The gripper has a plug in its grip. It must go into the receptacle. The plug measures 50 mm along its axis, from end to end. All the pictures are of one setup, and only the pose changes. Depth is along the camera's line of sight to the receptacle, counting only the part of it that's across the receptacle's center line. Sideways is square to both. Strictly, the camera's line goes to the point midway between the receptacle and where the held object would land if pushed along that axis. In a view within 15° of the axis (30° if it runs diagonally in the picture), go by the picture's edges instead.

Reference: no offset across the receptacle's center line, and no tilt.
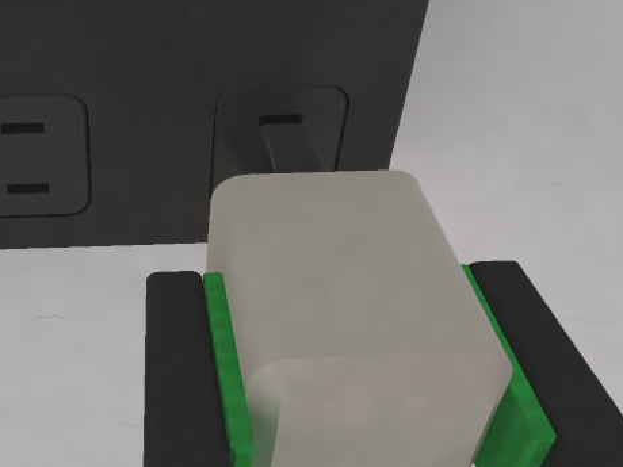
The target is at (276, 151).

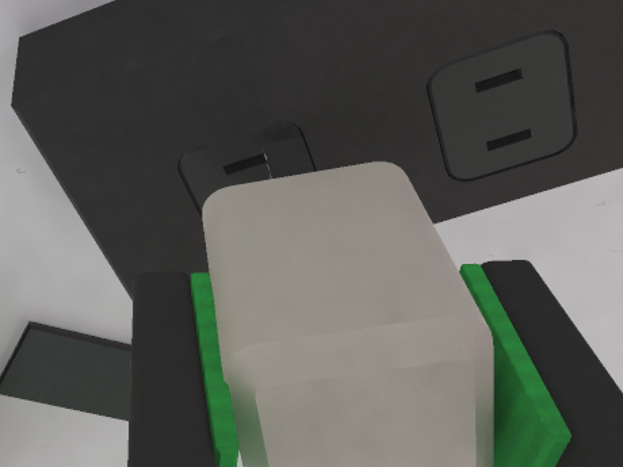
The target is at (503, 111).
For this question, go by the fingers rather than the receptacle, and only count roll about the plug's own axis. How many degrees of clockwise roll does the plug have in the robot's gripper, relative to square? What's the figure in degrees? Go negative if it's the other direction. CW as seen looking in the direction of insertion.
-12
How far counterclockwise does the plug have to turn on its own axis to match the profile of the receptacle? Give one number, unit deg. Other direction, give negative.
10
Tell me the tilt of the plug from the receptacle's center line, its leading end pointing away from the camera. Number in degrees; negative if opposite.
8
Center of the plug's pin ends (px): (287, 176)
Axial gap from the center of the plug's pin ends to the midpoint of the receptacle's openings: 1.6 mm

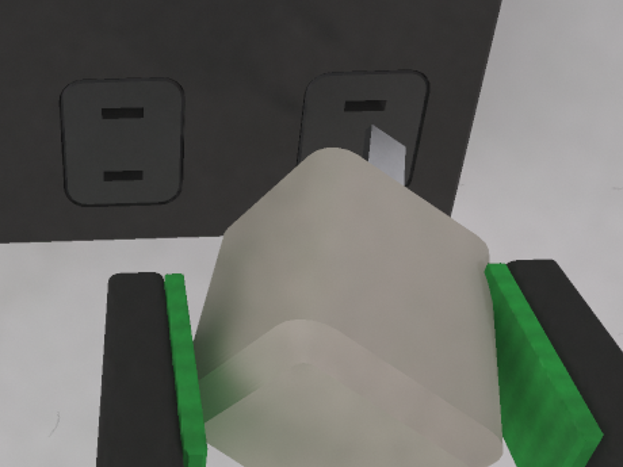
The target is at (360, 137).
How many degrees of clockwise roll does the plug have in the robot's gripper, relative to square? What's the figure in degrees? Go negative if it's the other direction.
30
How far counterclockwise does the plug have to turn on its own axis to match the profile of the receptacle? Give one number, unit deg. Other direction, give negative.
31
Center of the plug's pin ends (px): (358, 160)
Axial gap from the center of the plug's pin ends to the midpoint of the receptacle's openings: 10.3 mm

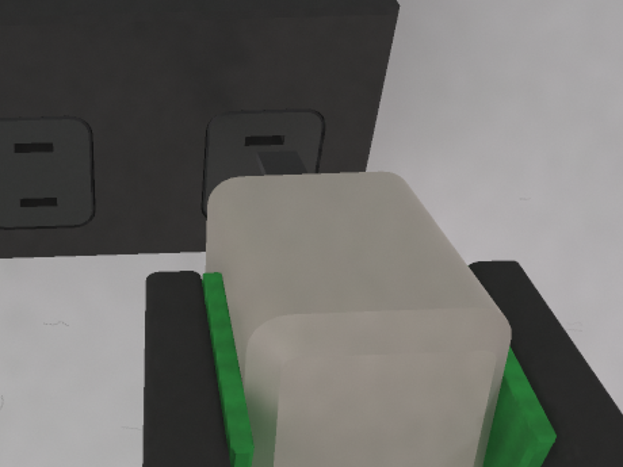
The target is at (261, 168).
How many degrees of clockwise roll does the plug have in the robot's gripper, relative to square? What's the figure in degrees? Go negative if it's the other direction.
0
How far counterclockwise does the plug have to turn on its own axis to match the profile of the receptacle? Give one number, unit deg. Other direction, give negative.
0
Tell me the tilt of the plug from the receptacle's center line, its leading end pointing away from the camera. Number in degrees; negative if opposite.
10
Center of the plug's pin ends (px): (273, 188)
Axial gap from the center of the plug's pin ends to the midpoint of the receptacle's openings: 11.9 mm

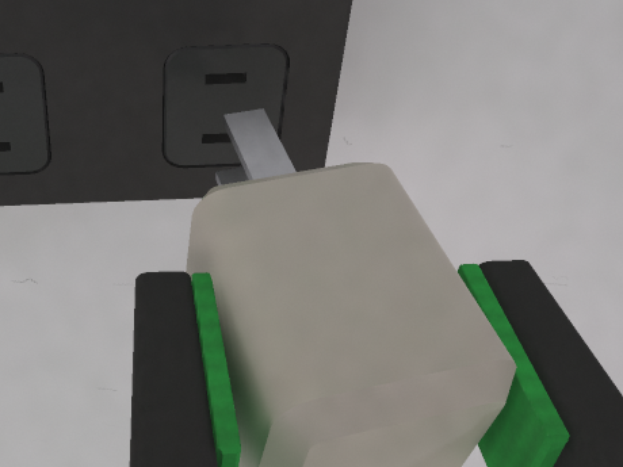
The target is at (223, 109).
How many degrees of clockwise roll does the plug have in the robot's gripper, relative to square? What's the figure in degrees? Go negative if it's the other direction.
1
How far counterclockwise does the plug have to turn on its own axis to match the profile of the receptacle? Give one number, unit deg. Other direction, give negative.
1
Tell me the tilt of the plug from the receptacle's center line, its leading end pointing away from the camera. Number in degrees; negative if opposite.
-10
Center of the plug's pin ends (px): (237, 142)
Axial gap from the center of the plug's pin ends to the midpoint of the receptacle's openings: 12.5 mm

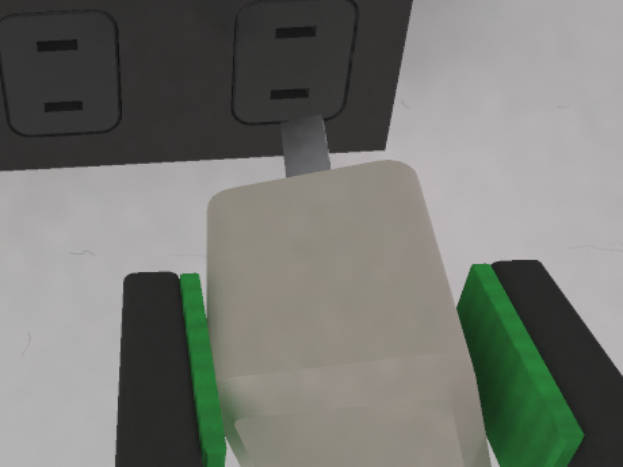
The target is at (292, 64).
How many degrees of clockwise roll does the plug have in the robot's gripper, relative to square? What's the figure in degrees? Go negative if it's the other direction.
-20
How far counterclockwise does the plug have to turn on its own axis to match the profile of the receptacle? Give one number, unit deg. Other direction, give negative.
-18
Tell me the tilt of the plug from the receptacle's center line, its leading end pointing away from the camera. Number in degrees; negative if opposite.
-1
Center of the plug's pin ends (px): (310, 150)
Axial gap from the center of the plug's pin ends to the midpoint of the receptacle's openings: 18.1 mm

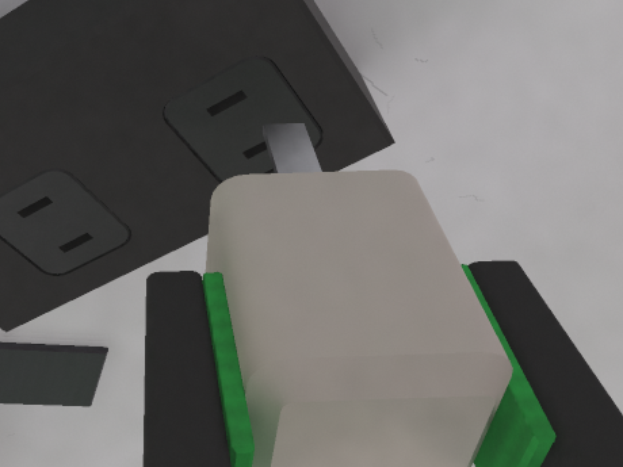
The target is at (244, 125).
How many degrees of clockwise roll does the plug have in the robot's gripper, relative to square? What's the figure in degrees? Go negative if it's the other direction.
0
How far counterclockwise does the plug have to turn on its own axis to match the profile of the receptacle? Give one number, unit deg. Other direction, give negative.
34
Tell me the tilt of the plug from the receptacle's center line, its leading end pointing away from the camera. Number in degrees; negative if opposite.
4
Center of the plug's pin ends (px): (278, 157)
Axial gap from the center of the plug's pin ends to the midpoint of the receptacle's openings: 10.4 mm

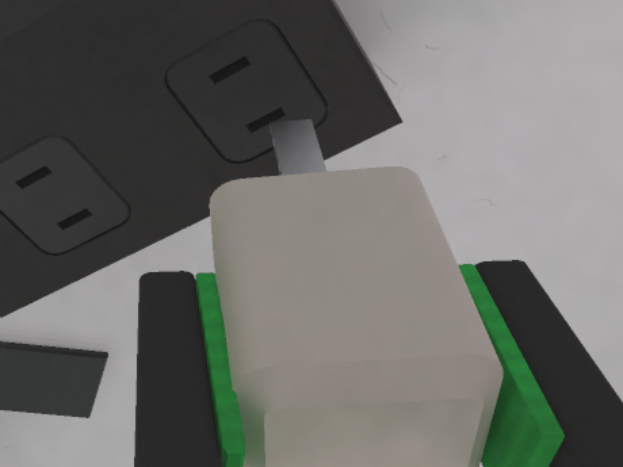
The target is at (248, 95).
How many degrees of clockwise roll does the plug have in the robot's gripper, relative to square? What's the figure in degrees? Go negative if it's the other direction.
-7
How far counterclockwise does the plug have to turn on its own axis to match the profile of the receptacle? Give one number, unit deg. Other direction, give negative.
27
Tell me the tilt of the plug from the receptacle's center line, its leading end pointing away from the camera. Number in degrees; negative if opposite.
-1
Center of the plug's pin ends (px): (289, 153)
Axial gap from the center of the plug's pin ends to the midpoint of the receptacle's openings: 11.7 mm
